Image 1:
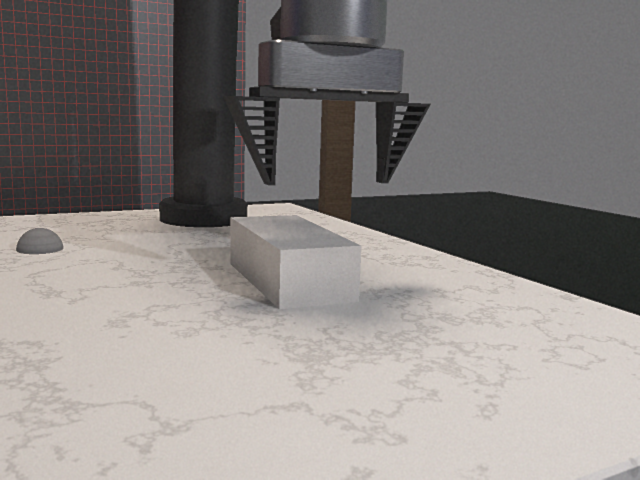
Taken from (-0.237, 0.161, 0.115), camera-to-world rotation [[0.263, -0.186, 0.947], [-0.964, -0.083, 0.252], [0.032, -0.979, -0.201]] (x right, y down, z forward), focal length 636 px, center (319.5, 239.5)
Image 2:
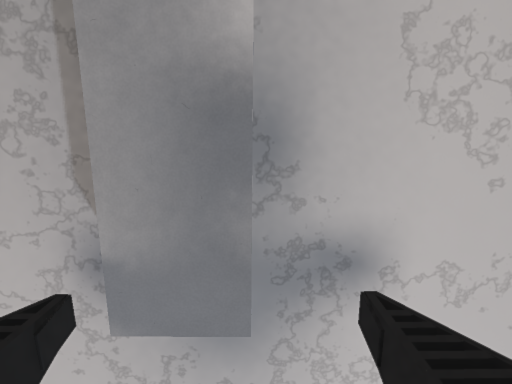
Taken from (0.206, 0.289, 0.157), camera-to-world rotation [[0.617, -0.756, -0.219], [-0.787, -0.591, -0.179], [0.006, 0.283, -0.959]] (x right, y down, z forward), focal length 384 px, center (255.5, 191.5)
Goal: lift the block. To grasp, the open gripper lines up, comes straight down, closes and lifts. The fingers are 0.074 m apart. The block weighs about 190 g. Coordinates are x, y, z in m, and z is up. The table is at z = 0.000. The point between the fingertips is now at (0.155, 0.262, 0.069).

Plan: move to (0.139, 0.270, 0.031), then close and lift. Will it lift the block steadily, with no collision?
Yes
